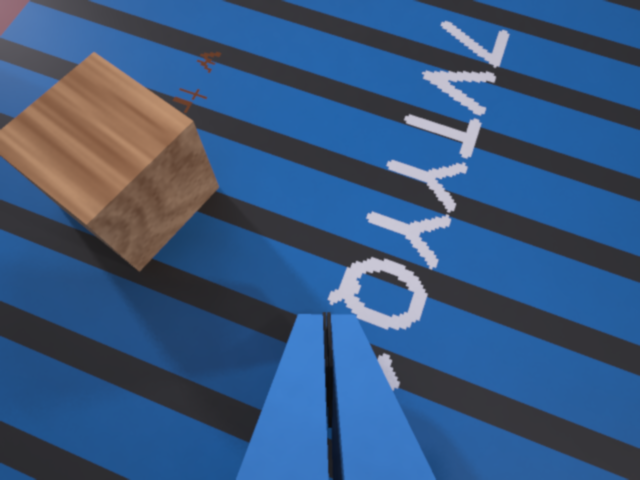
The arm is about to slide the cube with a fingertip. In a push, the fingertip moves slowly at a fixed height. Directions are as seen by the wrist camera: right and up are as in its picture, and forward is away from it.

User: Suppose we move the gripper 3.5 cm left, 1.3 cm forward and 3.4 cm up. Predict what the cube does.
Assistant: It slides, and turns counterclockwise by about 25° (seen from above).

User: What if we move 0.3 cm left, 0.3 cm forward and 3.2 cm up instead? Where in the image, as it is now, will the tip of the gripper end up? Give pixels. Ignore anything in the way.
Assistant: (311, 182)
